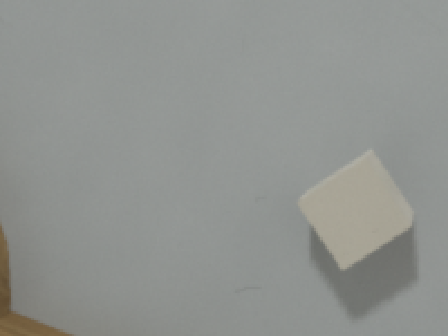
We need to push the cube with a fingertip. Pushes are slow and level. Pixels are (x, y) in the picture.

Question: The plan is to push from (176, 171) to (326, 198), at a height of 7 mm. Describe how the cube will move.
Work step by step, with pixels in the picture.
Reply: In the picture, it goes mostly right.
The center of mass is at (357, 207).
The push's line passes through the center of mass.
Pushing right, through the center of mass, slides it with almost no turn.
Answer: It slides along with almost no turn.
